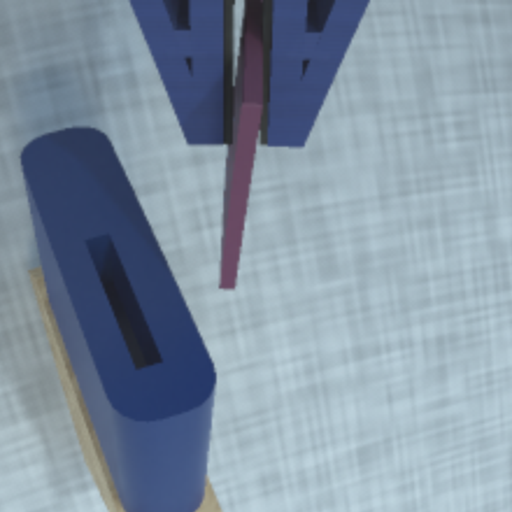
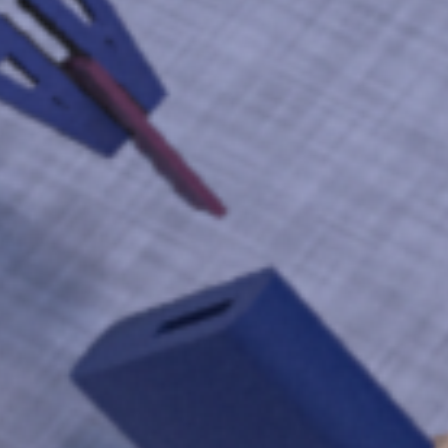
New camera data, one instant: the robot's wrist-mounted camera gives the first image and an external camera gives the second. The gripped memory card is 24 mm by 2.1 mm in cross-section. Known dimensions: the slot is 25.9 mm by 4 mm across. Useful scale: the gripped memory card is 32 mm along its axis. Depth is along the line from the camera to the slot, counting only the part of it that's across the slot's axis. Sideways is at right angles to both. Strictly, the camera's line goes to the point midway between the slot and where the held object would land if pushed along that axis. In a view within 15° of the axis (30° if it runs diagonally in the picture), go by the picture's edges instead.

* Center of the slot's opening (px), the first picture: (121, 297)
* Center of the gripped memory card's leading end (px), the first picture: (229, 225)
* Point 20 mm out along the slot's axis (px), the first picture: (114, 204)
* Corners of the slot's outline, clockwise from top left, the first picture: (84, 240), (109, 233), (163, 361), (136, 370)
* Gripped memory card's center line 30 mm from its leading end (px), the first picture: (251, 56)
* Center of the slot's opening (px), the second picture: (192, 317)
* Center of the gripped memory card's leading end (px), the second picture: (208, 208)
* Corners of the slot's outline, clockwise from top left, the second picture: (162, 322), (238, 296), (224, 313), (149, 338)
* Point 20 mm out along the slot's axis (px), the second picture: (110, 228)
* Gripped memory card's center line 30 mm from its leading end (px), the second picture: (85, 70)
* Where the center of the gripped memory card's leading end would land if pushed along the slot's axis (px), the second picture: (246, 250)
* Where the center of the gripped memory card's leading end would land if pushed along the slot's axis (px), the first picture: (225, 267)
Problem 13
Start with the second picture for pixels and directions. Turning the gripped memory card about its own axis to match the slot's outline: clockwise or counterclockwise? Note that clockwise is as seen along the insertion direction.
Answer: Counterclockwise
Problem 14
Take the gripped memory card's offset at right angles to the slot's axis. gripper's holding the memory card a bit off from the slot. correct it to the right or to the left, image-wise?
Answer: to the left
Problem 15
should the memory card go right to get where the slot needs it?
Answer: no
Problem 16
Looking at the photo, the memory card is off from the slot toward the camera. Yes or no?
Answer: No
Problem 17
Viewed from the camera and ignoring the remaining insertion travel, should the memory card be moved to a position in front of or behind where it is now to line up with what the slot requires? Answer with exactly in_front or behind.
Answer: in_front
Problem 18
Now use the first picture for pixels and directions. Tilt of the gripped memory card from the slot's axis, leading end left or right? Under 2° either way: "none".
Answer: none
